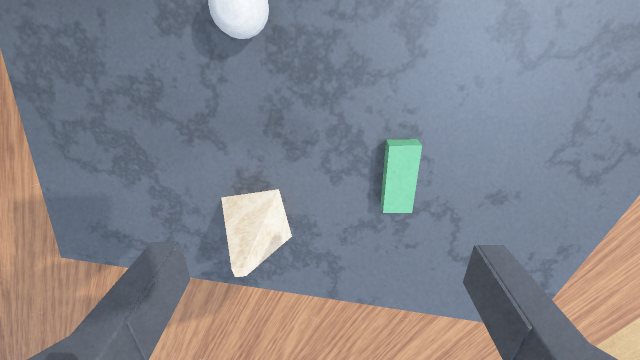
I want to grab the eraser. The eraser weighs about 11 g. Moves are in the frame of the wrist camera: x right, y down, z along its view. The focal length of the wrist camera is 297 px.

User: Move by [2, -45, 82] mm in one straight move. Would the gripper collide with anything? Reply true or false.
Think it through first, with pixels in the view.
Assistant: Path of the gripper's tip: [325, 262] to [325, 154]
Height above the table: 118 mm to 24 mm
Nothing is in the way.
Answer: false
